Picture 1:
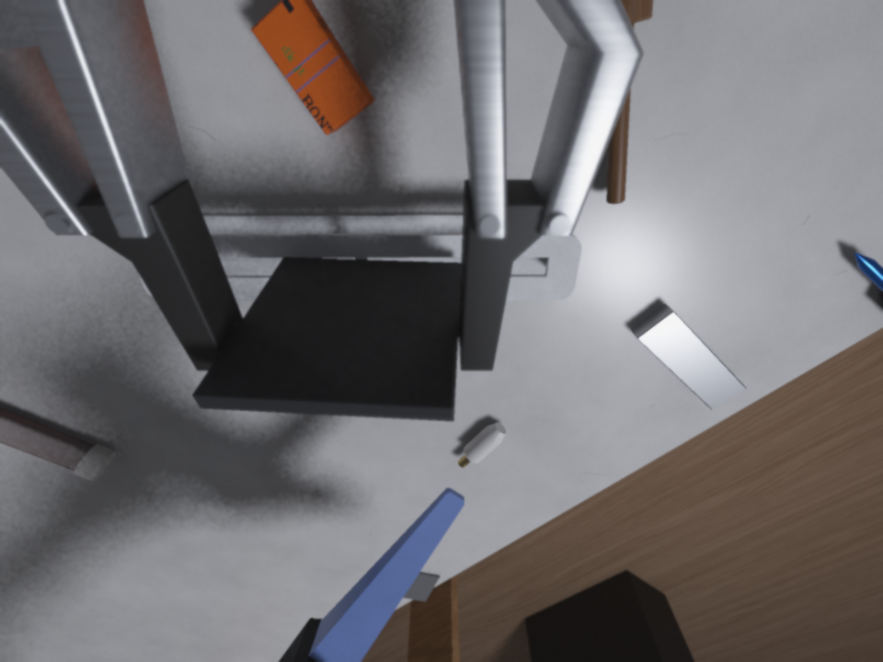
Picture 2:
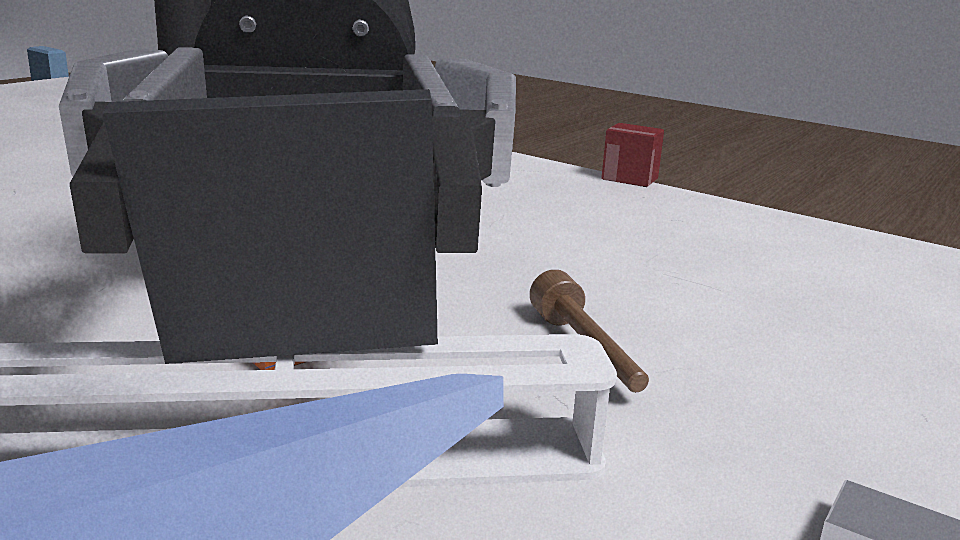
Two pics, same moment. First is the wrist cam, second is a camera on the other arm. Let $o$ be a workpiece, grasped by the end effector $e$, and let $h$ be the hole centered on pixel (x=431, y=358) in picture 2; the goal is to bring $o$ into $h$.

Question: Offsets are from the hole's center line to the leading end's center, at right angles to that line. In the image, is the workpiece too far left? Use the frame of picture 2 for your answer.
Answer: Yes
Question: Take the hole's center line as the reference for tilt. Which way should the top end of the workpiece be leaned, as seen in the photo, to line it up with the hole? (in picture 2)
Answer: Right
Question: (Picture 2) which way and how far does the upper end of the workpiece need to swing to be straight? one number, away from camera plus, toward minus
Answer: +11°
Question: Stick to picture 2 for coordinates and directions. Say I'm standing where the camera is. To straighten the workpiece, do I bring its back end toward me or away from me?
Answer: Away
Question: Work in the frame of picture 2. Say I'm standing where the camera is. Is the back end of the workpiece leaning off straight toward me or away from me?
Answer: Toward
